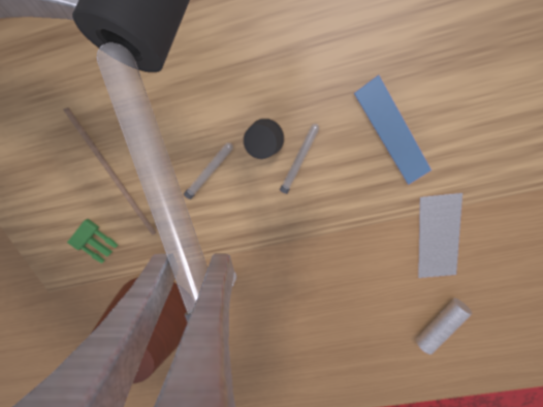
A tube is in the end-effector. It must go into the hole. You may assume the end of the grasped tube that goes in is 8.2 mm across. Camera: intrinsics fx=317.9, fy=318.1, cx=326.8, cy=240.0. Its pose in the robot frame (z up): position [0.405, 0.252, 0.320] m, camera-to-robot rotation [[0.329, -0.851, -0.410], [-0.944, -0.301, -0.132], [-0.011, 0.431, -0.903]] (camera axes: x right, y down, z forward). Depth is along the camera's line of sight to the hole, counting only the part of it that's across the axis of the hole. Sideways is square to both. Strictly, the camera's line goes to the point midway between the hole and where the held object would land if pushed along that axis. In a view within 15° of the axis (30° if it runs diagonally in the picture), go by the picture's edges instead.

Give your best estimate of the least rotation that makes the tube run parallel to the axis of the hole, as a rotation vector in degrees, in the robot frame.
[-19, 7, -30]
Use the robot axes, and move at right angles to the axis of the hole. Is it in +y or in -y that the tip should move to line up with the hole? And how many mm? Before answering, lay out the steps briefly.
Move right ≈ 1.5 mm, along [-0.29, -0.84, -0.46]
Move away from the camera ≈ -0.7 mm, along [-0.45, 0.55, -0.71]
y: 1.5 × -0.84 + -0.7 × 0.55 = -1.6 mm
Answer: -y, 1.6 mm
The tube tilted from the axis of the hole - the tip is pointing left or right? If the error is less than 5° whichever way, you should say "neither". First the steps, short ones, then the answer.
Tip at (111, 46)
50 mm back along its center line: (179, 238)
If it were straight, that would be at (28, 237)
The difference has a component of 133.3 px right
At about 4.87 px/mm, that's 133.3 / 4.87 = 27.4 mm
Its tail end leans asin(27.4 / 50) = 33° that way, so its tip points left
Answer: left
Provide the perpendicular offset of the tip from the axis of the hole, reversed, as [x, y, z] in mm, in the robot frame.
[-0.1, -1.6, -0.2]
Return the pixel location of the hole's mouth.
(119, 46)
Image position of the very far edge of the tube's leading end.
(110, 50)
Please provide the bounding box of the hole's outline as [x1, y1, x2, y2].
[99, 31, 139, 59]
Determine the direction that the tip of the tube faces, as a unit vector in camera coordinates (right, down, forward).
[-0.30, -0.95, -0.08]
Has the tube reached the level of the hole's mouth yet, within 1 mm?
yes
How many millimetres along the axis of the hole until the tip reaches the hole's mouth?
0.9 mm
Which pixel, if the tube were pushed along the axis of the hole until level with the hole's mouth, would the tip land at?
(112, 42)
